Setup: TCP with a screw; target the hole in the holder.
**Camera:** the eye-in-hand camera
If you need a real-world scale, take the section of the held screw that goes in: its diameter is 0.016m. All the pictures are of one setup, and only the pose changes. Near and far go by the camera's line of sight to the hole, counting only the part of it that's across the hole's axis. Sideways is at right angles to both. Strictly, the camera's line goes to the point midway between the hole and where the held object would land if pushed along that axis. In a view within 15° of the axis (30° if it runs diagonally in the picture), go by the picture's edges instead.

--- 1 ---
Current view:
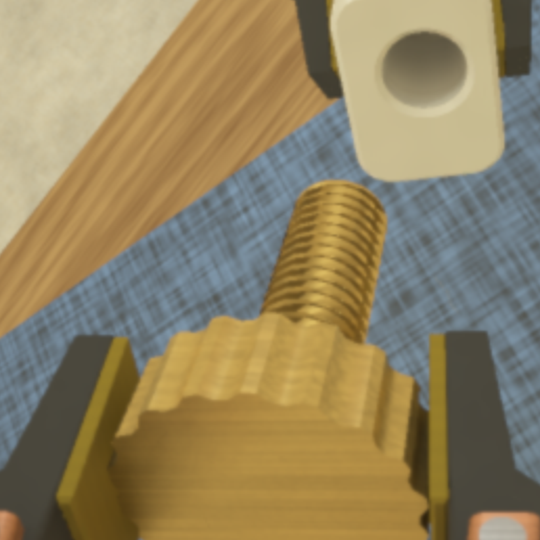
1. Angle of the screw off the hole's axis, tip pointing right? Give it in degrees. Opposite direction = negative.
+5

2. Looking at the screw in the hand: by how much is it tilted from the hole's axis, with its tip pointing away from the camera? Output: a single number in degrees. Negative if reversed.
0

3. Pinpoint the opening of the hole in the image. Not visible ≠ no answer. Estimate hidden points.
(424, 74)

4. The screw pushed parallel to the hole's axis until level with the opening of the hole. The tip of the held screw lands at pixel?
(356, 79)

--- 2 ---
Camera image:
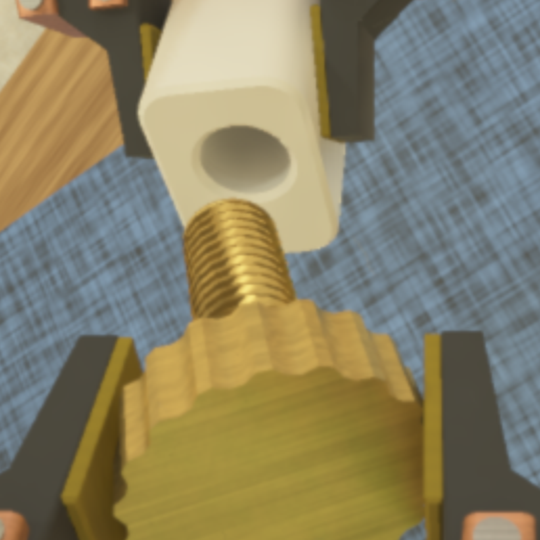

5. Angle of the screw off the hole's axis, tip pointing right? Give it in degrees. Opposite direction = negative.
-12

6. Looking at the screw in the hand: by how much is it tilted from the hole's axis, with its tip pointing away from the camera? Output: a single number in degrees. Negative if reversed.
+17

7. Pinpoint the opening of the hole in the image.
(244, 165)

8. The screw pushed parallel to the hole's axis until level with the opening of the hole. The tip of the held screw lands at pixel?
(248, 137)

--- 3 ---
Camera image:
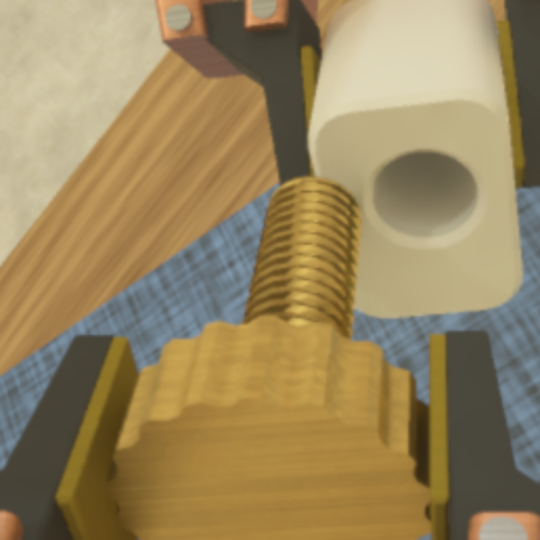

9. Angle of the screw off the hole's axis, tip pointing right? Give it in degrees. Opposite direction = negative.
0

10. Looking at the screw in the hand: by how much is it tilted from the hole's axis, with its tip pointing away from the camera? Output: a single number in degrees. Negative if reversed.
-1

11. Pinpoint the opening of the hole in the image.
(425, 200)

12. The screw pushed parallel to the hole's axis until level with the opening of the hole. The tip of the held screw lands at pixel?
(314, 211)

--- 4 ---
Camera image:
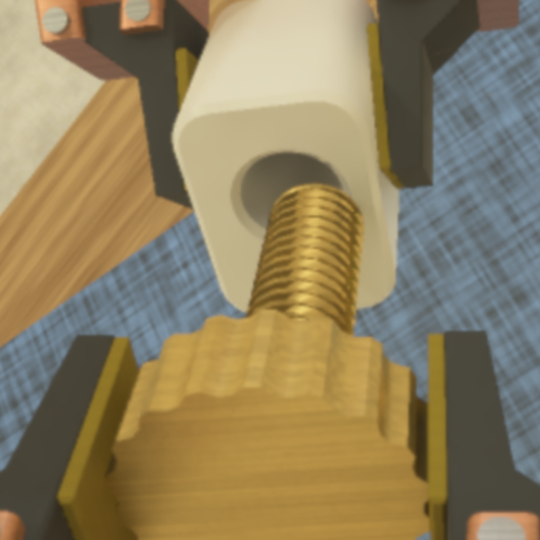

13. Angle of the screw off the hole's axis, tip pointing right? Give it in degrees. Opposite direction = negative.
+1

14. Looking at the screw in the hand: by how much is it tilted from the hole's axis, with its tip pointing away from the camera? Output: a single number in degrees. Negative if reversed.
+1

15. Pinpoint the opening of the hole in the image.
(291, 200)

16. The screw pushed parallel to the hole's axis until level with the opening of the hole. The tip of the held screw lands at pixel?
(318, 215)

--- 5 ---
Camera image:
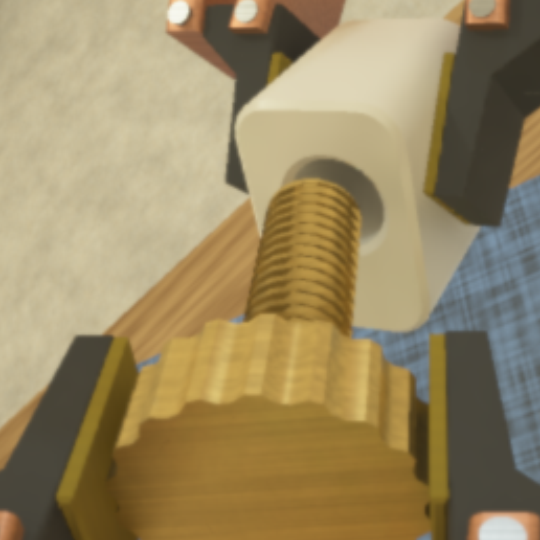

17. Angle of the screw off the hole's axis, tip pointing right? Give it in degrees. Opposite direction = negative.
-19

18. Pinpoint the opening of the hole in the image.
(333, 208)

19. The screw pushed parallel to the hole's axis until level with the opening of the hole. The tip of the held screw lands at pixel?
(328, 199)
